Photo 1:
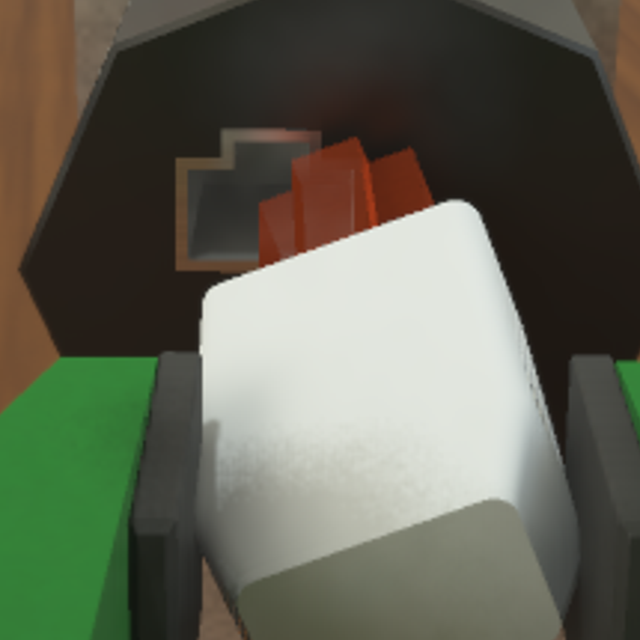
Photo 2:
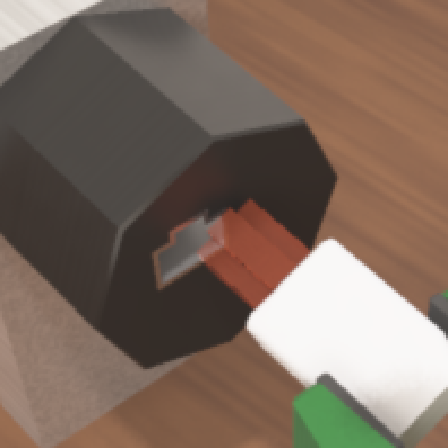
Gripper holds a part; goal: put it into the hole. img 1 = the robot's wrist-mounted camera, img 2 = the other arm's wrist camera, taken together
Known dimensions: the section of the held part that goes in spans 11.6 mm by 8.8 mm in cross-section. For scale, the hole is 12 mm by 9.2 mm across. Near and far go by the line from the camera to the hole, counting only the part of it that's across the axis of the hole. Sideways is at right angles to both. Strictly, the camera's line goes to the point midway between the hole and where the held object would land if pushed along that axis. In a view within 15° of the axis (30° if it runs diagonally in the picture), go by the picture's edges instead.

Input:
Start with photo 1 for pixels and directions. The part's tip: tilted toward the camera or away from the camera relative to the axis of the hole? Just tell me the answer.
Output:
Toward
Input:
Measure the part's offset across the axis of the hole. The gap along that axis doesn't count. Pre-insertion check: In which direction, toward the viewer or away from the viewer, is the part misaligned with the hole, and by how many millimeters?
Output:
Toward the viewer, 1.1 mm
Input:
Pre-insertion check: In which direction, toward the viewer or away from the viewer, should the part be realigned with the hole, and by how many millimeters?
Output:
Away from the viewer, 1.1 mm
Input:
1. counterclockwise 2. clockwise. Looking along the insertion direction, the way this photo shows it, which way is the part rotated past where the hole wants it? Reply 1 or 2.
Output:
1
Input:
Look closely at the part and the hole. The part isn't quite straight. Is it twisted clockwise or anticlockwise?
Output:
anticlockwise
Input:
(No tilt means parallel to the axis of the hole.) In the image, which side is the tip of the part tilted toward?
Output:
Left
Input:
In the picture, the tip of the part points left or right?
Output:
left
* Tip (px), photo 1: (351, 213)
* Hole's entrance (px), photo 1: (271, 215)
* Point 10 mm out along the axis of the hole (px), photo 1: (266, 273)
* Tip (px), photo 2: (228, 233)
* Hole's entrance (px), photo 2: (191, 249)
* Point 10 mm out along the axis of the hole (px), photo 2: (233, 288)
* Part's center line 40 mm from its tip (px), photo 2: (414, 396)
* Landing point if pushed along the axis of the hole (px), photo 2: (221, 226)
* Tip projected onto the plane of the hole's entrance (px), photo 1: (350, 203)
